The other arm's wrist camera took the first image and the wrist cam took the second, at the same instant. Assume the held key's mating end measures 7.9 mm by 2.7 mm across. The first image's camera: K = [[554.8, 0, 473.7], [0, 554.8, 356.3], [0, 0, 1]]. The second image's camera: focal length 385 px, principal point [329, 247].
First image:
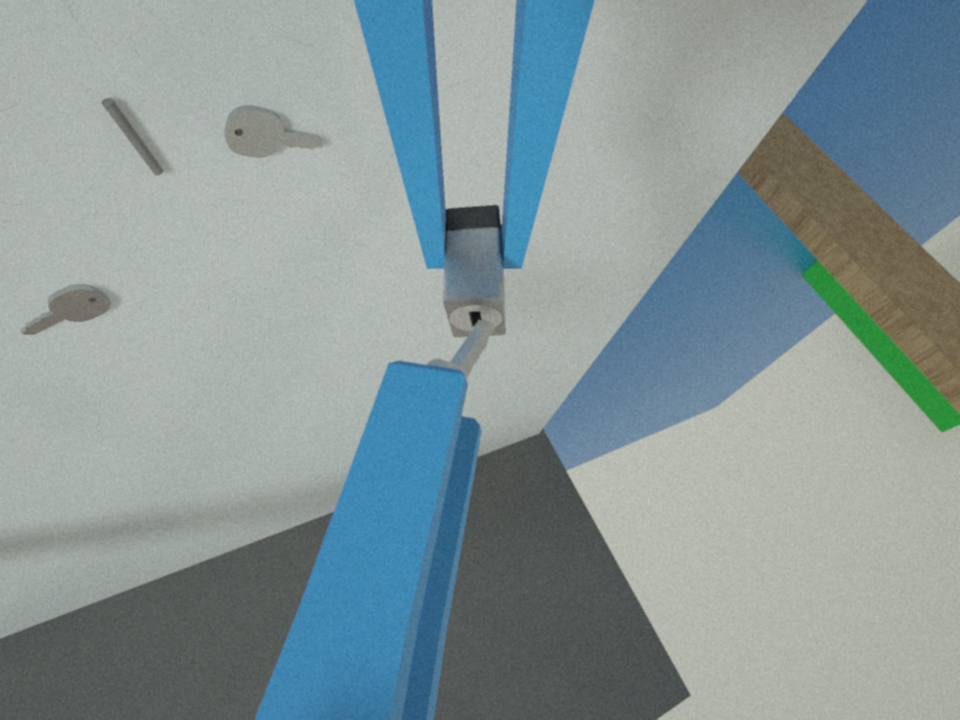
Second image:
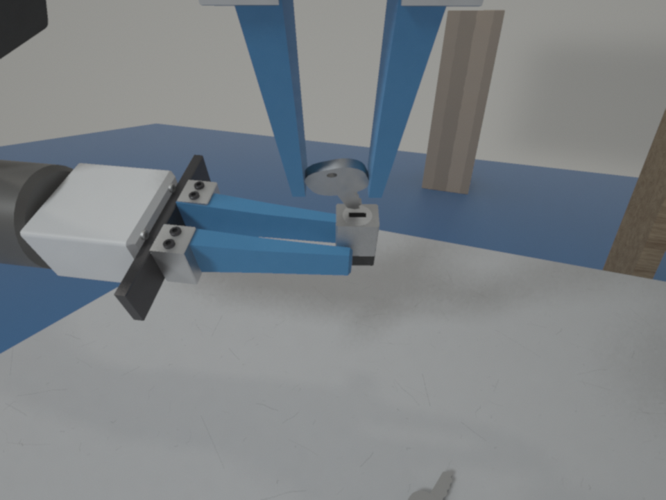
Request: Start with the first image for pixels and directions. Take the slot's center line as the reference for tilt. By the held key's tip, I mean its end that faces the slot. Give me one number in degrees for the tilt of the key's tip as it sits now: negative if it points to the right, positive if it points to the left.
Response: -26°

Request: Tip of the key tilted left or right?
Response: Right

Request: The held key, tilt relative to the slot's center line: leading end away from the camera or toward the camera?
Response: Away
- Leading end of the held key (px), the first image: [489, 325]
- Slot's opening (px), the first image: [475, 318]
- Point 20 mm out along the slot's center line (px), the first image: [476, 388]
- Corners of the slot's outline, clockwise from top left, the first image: [468, 311], [480, 310], [483, 326], [471, 326]
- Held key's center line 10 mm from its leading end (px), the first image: [472, 350]
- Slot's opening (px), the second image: [357, 215]
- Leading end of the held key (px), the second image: [357, 206]
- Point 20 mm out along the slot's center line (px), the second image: [359, 182]
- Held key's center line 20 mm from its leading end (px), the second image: [345, 190]
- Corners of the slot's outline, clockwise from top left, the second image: [348, 212], [366, 212], [366, 217], [348, 217]
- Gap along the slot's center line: 2 mm
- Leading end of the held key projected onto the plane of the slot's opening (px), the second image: [356, 209]
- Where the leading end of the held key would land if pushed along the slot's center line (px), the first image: [489, 317]
